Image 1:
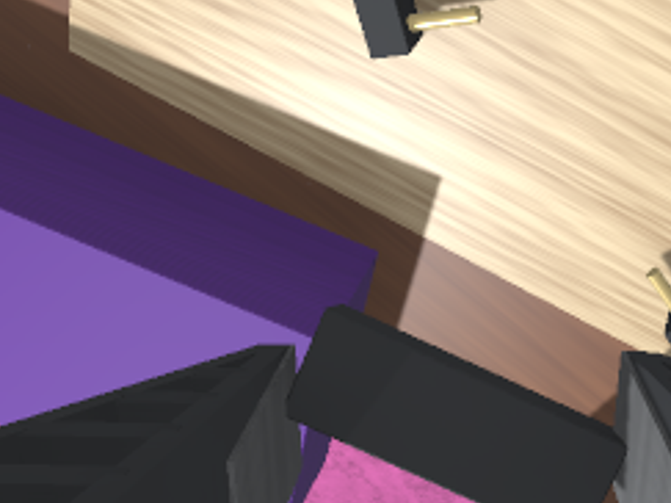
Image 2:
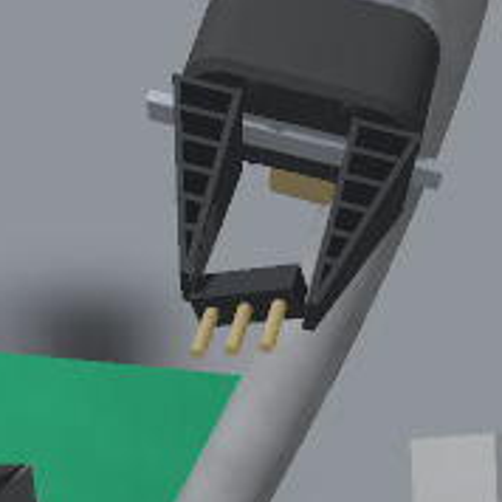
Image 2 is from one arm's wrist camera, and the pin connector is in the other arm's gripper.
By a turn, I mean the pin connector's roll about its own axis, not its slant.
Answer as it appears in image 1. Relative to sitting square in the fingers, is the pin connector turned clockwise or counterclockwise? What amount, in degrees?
clockwise, 23 degrees
